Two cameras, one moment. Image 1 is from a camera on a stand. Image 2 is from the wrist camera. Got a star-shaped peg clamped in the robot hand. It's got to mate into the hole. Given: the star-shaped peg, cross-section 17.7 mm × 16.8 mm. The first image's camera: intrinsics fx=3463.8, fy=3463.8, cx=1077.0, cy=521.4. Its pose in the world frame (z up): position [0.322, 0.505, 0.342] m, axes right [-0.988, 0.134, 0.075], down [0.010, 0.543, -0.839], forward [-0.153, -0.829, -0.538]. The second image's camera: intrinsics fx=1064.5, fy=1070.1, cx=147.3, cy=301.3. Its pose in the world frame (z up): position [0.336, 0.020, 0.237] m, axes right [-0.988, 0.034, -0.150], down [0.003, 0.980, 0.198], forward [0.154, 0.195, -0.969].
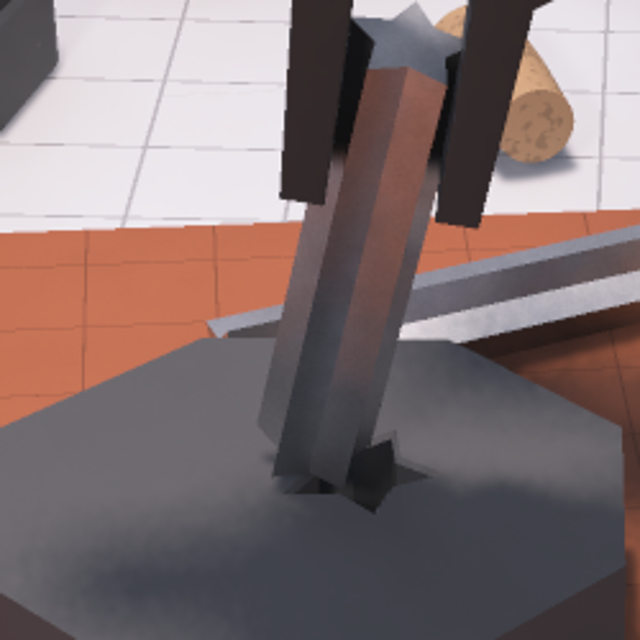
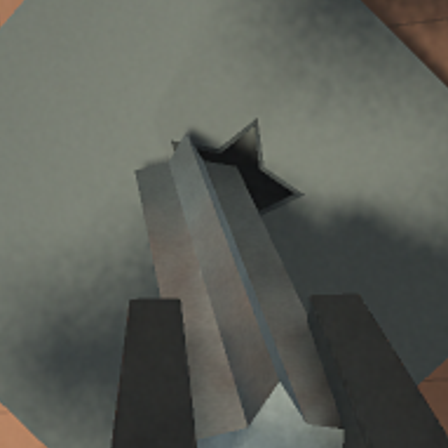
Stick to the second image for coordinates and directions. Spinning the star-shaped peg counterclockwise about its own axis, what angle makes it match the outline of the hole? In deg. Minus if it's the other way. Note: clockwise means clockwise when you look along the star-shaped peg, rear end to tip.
-21
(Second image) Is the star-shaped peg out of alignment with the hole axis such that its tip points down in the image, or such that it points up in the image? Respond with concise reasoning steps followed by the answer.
Tip at (185, 184)
50 mm back along its center line: (227, 312)
If it were straight, that would be at (140, 220)
The difference has a component of 93.9 px down in the image
At about 7.64 px/mm, that's 93.9 / 7.64 = 12.3 mm
Its rear end leans asin(12.3 / 50) = 14° that way, so its tip points up in the image
Final answer: Up
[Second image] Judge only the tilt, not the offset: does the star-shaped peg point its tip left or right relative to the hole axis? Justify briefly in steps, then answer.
Tip at (185, 184)
50 mm back along its center line: (227, 312)
If it were straight, that would be at (140, 220)
The difference has a component of 85.3 px right
At about 7.67 px/mm, that's 85.3 / 7.67 = 11.1 mm
Its rear end leans asin(11.1 / 50) = 13° that way, so its tip points left
Final answer: Left
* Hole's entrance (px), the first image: (359, 470)
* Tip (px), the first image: (312, 448)
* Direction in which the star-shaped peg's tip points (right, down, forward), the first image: [-0.32, 0.66, 0.68]
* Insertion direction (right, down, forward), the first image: [-0.07, 0.84, 0.54]
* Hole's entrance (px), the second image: (228, 189)
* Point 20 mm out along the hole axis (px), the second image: (218, 201)
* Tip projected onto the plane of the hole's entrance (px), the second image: (187, 182)
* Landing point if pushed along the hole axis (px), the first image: (312, 465)
